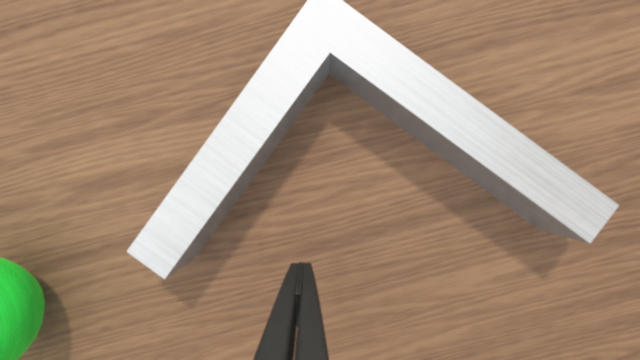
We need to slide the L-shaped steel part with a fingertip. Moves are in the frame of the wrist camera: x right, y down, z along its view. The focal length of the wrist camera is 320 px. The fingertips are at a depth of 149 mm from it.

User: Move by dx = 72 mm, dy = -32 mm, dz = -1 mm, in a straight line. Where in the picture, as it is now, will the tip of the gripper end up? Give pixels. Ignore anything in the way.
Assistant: (456, 208)

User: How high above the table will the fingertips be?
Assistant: 16 mm

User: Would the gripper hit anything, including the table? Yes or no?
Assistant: No
